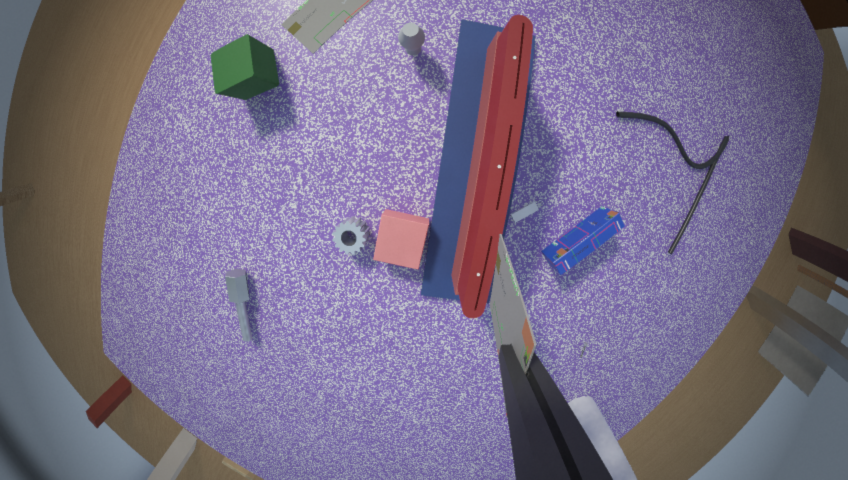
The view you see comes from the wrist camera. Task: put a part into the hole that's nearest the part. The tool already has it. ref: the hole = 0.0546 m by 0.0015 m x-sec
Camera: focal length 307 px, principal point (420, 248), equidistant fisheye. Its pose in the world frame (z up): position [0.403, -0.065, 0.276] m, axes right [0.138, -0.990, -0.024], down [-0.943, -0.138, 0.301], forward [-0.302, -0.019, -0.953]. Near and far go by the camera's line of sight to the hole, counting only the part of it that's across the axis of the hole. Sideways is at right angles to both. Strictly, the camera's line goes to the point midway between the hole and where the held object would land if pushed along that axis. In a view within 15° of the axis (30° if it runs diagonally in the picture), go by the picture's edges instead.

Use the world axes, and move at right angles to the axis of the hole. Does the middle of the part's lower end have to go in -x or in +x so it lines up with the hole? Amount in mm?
7.7 mm -x

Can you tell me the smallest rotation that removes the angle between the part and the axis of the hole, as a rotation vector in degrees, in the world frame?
[1, 13, 0]

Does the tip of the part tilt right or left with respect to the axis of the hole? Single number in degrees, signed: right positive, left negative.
8

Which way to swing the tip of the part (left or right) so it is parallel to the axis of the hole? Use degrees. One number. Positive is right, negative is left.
-8

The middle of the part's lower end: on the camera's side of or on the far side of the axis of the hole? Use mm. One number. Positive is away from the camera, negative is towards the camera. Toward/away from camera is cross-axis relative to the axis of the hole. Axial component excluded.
-3.7

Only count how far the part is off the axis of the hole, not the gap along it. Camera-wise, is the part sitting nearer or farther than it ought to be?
nearer

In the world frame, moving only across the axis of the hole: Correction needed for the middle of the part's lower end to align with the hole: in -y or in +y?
+y

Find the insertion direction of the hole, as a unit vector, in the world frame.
[0.00, 0.00, -1.00]

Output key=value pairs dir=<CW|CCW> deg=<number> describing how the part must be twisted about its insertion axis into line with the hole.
dir=CW deg=8

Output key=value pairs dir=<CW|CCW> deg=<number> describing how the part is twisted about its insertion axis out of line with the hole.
dir=CCW deg=8

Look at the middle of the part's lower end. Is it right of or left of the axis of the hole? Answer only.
Right

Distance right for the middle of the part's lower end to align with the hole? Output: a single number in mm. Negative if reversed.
-7.9

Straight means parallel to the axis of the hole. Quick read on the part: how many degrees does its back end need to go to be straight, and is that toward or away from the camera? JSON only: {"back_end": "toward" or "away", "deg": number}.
{"back_end": "toward", "deg": 10}

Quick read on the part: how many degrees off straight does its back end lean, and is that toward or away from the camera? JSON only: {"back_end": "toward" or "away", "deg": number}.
{"back_end": "away", "deg": 10}
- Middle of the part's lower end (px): (495, 271)
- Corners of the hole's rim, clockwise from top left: (490, 237), (492, 237), (476, 309), (474, 309)
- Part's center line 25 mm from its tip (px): (501, 297)
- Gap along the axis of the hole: 11.9 mm
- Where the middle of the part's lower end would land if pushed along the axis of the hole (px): (491, 265)
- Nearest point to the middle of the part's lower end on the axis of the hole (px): (486, 282)
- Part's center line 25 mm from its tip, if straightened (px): (504, 288)
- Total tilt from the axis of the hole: 13°
